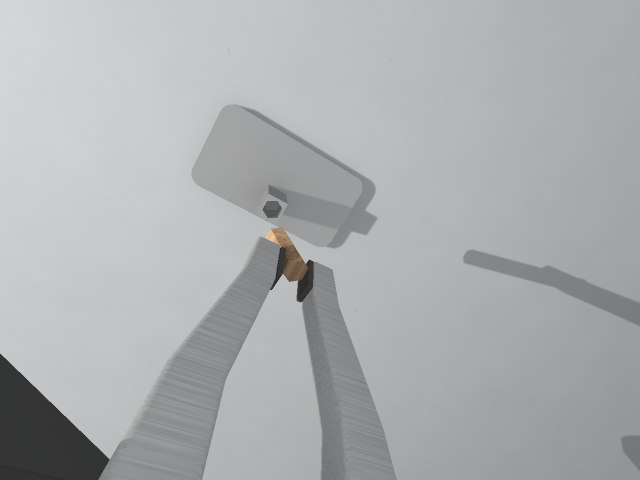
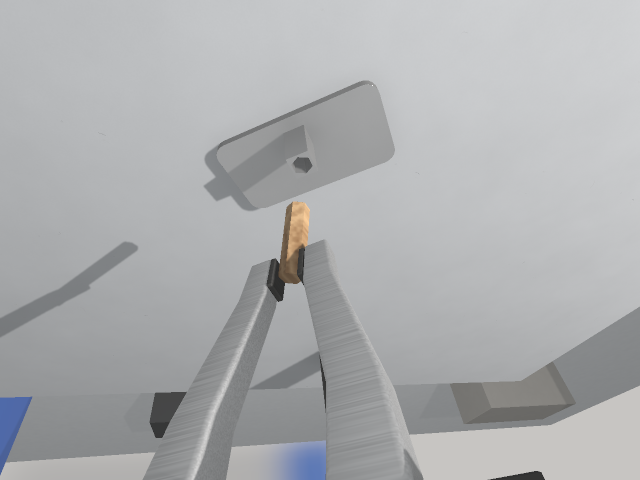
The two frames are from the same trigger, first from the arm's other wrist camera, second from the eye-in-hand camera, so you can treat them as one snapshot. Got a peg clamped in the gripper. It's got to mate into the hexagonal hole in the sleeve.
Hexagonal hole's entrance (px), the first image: (272, 209)
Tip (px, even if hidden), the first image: (276, 236)
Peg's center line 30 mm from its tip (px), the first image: (291, 262)
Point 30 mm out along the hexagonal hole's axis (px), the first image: (273, 225)
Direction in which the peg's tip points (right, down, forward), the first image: [-0.31, -0.37, 0.87]
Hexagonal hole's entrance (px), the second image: (302, 165)
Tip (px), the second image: (298, 207)
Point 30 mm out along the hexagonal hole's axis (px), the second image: (306, 202)
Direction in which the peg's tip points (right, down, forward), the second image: [0.04, -0.81, 0.58]
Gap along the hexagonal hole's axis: 34.5 mm
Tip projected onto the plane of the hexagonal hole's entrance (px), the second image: (293, 163)
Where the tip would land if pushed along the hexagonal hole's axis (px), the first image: (275, 216)
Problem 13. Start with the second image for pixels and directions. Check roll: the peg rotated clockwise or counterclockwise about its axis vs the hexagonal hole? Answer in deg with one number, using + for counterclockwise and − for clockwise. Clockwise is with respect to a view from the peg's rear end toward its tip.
2
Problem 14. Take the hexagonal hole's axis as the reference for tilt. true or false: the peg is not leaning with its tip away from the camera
true
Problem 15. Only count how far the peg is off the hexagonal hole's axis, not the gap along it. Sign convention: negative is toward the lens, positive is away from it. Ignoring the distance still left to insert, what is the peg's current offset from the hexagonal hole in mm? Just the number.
-1.8
